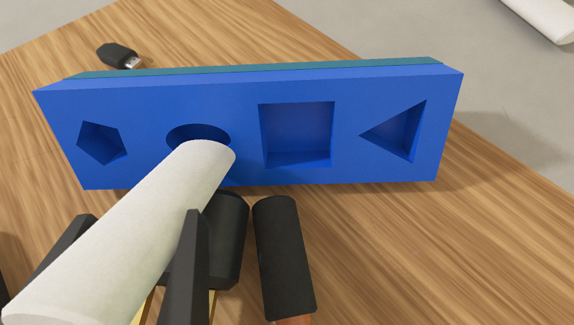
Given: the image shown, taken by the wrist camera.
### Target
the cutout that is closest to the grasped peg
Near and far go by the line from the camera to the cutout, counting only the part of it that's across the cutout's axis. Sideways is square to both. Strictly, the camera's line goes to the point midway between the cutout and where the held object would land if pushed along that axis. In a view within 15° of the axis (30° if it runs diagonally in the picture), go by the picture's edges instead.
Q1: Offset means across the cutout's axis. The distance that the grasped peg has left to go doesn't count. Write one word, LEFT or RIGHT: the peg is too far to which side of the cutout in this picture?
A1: RIGHT
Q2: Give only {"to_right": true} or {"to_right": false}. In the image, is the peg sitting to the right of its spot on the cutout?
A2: {"to_right": true}
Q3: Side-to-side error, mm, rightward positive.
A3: 5 mm
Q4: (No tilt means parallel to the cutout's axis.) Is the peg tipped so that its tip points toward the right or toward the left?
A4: Its tip points toward the right.
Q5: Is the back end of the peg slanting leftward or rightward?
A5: It slants leftward.
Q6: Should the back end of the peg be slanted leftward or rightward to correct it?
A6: It should be slanted rightward.
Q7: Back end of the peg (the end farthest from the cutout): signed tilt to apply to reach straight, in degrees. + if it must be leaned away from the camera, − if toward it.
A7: -5°
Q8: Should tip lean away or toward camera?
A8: away
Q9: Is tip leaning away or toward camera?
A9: toward
